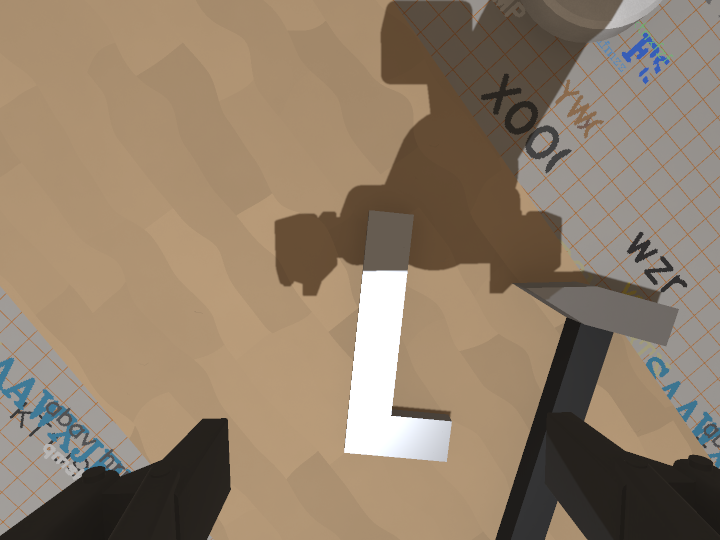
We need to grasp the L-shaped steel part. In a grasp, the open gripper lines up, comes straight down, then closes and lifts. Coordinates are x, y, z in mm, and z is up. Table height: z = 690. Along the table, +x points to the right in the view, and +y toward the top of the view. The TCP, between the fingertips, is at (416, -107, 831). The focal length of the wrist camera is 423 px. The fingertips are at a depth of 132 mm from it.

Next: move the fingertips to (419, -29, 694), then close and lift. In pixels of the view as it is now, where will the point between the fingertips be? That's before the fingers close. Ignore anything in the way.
(376, 216)

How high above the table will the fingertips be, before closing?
4 mm

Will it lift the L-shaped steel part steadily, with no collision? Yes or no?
No
